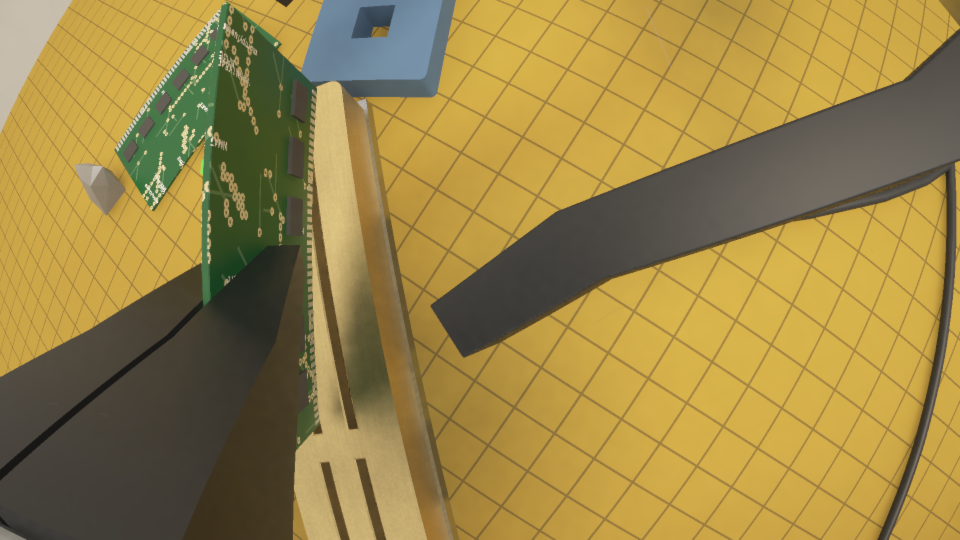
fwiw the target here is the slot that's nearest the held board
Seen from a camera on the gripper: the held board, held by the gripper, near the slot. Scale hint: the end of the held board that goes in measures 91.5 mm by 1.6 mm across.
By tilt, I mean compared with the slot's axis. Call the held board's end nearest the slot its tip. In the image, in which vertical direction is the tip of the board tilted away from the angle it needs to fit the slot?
Up
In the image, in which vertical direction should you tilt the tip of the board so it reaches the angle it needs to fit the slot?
Down
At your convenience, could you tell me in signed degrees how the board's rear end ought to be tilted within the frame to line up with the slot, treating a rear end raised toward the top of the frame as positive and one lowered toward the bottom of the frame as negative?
+7°
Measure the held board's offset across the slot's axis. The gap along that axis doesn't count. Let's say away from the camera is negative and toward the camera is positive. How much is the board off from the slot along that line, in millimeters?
+2.3 mm
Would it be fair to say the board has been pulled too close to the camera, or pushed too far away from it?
pulled
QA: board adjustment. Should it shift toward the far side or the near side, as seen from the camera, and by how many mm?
Far side, 2.3 mm
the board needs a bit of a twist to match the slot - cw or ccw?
ccw
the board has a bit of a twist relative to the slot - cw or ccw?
cw
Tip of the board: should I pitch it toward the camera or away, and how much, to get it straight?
Toward, 12°
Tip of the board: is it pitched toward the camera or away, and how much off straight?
Away, 12°
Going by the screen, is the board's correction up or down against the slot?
The correction is down on the screen.
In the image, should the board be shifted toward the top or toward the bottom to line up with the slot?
Toward the bottom
